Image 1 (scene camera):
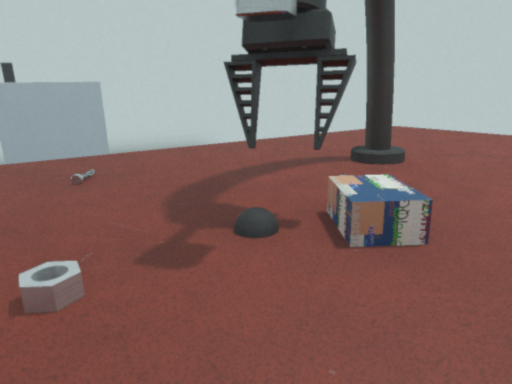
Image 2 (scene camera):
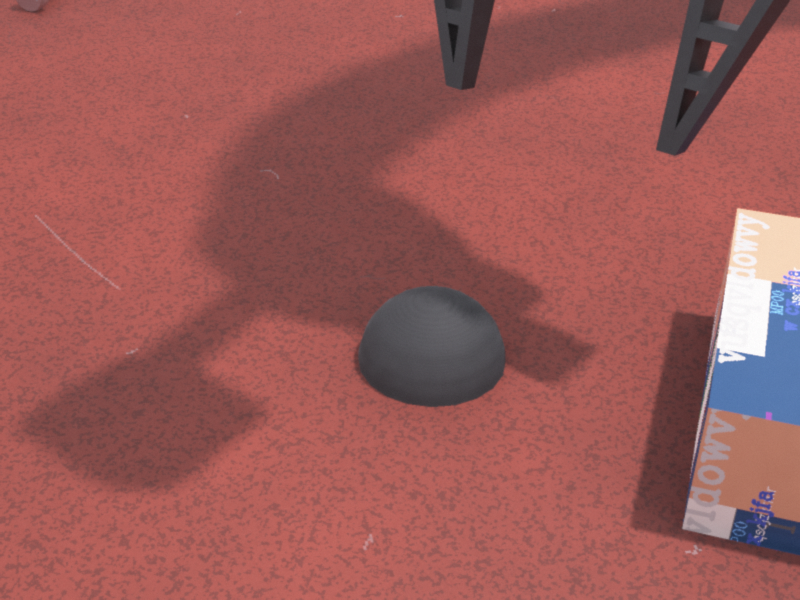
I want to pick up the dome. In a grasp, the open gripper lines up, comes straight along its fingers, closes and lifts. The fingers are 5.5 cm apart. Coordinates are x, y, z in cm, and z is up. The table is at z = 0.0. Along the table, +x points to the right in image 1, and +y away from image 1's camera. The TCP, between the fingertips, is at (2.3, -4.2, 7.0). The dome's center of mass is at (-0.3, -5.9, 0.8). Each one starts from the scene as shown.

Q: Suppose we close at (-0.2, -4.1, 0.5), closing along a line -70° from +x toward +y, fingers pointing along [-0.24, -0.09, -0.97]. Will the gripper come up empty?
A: Yes

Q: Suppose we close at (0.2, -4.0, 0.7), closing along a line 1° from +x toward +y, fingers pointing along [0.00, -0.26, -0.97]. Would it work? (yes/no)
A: no

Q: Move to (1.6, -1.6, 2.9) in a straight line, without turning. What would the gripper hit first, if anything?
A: Nothing
